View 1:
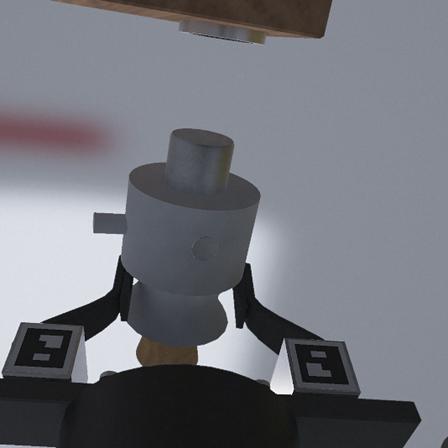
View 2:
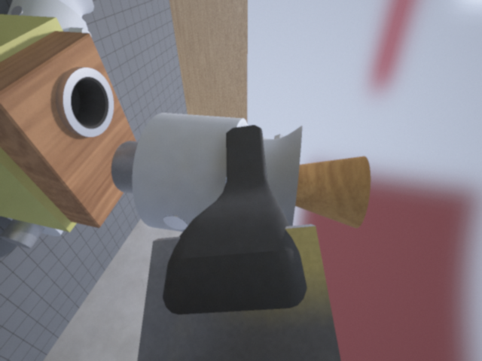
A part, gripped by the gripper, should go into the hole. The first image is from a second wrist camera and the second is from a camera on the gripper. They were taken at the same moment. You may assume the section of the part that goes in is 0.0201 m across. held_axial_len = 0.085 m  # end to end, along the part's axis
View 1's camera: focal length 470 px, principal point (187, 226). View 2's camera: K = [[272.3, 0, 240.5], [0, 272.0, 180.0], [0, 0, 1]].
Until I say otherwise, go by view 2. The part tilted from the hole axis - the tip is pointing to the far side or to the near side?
near side
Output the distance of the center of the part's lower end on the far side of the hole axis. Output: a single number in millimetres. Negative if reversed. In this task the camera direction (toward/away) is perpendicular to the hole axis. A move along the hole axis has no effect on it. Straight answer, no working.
-12.4
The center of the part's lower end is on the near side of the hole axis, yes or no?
yes
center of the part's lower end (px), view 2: (127, 166)
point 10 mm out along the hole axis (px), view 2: (111, 106)
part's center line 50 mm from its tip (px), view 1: (180, 276)
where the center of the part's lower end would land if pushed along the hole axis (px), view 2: (63, 155)
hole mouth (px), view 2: (91, 103)
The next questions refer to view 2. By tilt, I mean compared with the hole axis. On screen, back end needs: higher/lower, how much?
Lower, 3°
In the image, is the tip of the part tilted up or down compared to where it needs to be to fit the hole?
down
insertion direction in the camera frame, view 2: [-0.97, -0.16, 0.20]
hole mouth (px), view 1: (221, 38)
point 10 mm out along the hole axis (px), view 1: (216, 69)
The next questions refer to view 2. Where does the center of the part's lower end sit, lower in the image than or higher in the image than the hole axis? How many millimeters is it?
lower, 23.5 mm
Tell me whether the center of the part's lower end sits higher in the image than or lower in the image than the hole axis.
lower
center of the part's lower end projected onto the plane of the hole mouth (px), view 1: (219, 35)
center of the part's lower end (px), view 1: (202, 136)
